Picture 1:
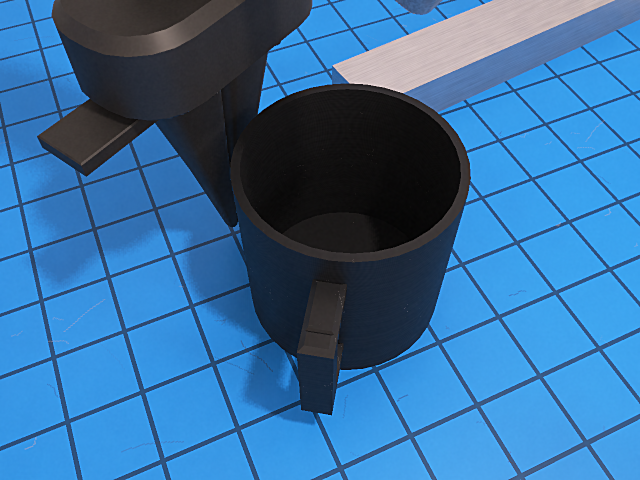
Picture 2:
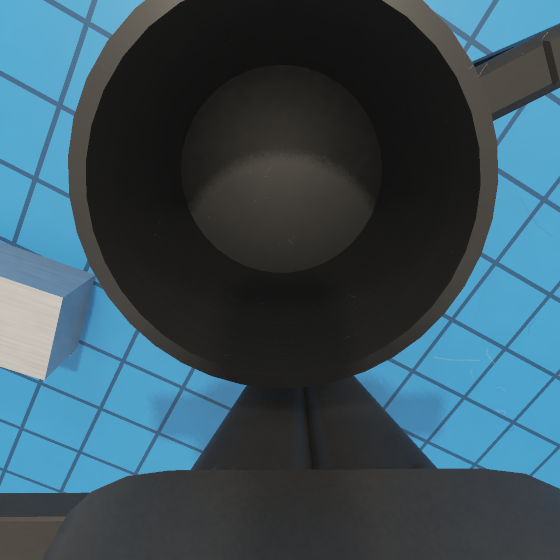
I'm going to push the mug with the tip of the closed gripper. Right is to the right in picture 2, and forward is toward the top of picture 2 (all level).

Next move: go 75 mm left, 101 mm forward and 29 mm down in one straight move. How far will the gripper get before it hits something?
About 13 mm
